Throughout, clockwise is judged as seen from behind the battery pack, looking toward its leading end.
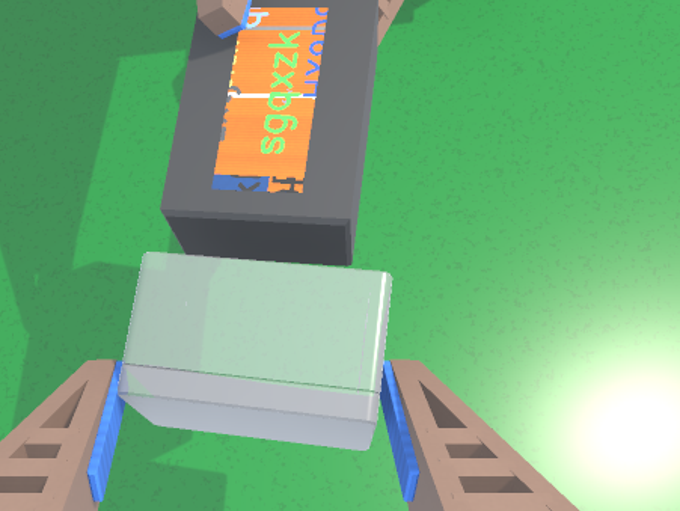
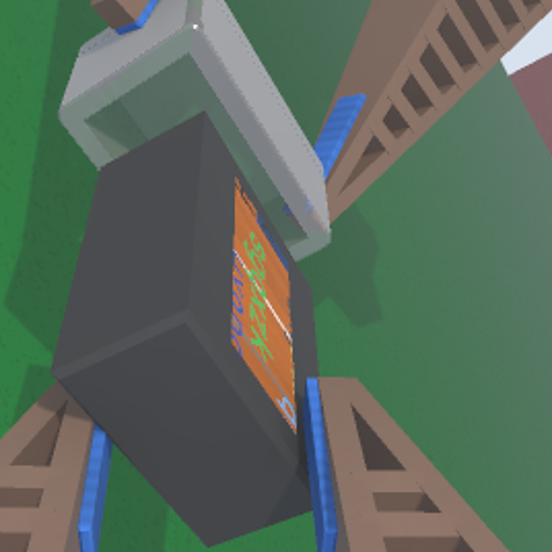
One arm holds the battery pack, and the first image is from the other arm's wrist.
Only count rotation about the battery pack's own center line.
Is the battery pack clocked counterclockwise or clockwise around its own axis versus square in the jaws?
Counterclockwise

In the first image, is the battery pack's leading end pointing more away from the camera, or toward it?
Toward

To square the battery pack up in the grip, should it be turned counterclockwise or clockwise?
Clockwise
